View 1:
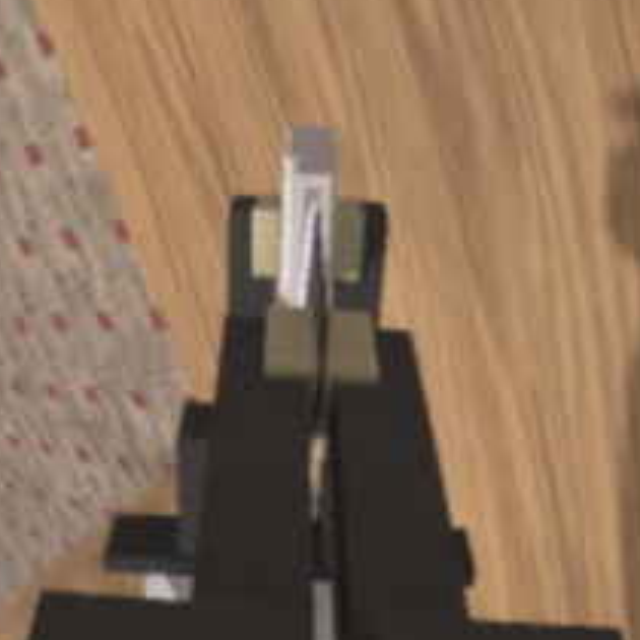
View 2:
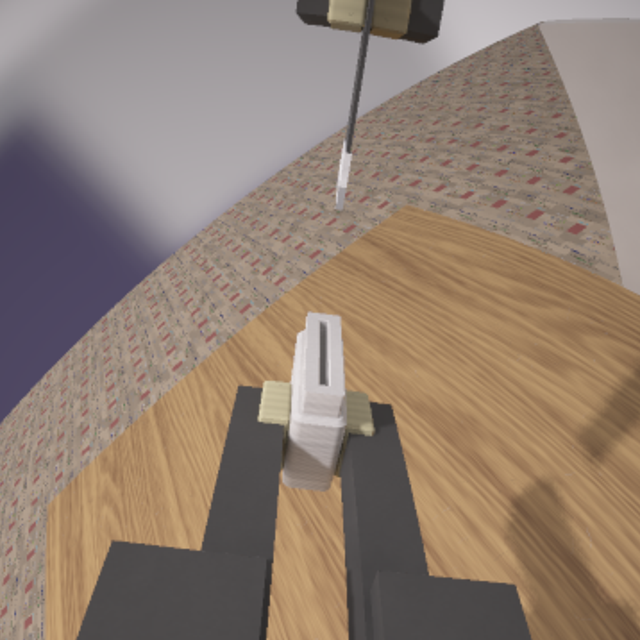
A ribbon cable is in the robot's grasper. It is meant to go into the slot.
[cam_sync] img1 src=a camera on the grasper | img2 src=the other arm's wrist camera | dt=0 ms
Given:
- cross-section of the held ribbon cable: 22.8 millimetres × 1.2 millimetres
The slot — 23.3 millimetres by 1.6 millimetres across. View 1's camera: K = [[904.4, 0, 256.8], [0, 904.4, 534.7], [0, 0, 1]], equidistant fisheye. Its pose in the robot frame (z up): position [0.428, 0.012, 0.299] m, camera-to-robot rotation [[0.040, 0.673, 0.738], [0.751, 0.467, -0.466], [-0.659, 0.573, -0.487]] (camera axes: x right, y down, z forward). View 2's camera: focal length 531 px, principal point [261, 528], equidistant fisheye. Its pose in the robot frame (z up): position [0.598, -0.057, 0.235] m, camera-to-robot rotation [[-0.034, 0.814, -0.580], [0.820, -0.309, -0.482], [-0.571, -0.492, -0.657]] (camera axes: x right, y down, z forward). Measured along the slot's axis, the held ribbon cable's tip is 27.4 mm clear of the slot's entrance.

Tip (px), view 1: [307, 254]
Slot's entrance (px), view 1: [308, 243]
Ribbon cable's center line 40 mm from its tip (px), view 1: [314, 392]
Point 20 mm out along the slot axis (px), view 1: [309, 296]
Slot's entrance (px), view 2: [324, 349]
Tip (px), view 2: [339, 195]
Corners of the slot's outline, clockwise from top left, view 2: [320, 319], [327, 320], [329, 385], [320, 384]
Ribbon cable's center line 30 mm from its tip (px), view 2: [363, 42]
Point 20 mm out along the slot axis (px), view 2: [340, 255]
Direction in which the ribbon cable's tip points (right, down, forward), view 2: [-0.09, 0.65, 0.75]
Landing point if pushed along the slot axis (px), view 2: [319, 318]
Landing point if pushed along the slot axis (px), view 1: [307, 186]
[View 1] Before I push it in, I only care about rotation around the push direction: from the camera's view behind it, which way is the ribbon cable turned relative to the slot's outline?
Clockwise
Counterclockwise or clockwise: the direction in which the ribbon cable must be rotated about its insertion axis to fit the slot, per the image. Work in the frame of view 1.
counterclockwise
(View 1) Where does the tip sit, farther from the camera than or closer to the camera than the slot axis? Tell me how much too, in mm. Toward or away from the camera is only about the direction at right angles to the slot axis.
Closer, 12.0 mm
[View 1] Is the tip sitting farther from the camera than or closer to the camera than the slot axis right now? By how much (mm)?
Closer, 12.0 mm
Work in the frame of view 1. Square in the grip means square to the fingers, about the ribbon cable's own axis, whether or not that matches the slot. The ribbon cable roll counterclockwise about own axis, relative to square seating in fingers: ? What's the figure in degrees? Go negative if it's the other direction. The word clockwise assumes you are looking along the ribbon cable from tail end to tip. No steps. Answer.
0.0
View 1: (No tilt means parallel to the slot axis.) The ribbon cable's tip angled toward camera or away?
away
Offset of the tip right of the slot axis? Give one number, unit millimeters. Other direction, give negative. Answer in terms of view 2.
-1.9
